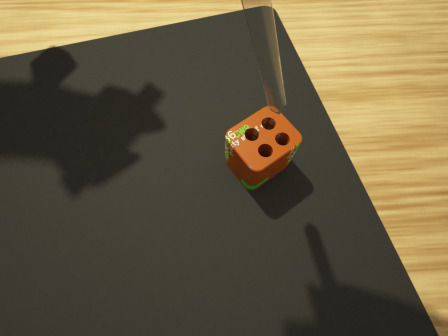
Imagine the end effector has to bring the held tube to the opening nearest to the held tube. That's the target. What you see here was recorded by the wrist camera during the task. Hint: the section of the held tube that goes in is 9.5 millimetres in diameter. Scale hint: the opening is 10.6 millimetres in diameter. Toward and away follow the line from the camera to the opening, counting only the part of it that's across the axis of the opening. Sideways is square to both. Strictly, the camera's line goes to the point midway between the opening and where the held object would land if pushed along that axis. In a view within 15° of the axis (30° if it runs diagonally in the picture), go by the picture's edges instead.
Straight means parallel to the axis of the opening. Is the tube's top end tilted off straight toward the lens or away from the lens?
Toward the lens, 7 degrees.
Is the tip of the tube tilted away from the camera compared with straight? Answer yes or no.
yes
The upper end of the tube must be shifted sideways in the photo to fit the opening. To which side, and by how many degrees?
Right, 16°
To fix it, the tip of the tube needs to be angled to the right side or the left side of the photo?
It needs to be angled to the left side.
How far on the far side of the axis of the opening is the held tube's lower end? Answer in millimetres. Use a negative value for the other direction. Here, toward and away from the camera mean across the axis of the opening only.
4.1
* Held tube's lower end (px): [278, 112]
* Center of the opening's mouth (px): [265, 150]
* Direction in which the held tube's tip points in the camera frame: [0.29, 0.34, 0.89]
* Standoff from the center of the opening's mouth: 41.3 mm
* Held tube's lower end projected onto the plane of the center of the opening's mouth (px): [267, 145]
